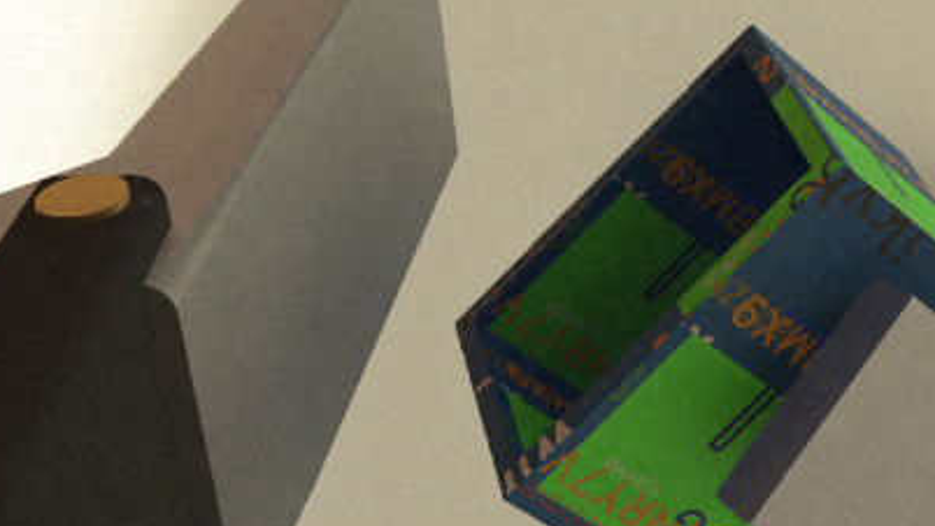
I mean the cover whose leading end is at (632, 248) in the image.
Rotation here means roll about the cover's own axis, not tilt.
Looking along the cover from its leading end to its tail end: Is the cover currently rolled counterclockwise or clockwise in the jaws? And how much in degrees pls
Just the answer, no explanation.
17° clockwise
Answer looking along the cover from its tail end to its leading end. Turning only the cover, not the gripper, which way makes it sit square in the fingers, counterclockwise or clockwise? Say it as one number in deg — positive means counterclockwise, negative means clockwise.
-17
